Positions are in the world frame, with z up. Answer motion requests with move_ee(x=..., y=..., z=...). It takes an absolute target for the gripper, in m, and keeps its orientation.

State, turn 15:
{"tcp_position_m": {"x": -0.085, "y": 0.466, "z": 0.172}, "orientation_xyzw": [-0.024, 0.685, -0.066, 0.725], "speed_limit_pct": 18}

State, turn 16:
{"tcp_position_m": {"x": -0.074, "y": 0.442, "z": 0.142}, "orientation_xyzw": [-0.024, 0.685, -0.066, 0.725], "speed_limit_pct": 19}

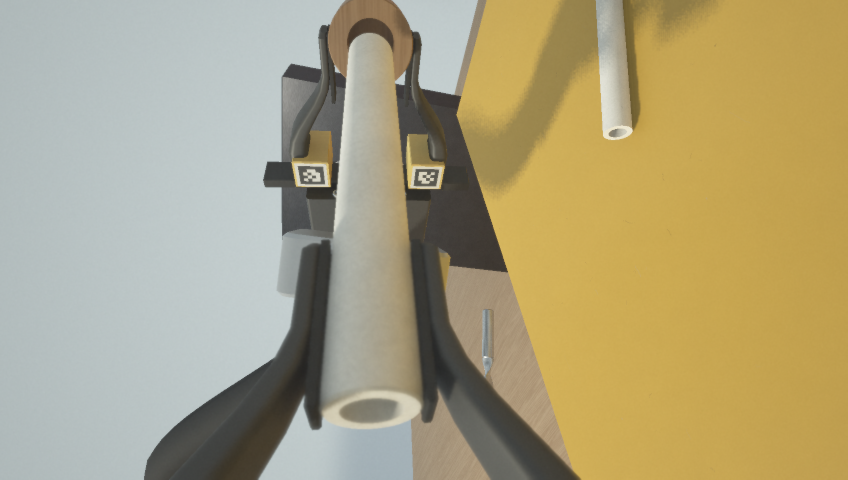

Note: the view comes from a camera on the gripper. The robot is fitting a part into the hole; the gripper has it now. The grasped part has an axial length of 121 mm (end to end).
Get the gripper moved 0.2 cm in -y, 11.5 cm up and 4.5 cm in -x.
move_ee(x=-0.119, y=0.440, z=0.257)
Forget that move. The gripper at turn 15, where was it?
{"x": -0.085, "y": 0.466, "z": 0.172}
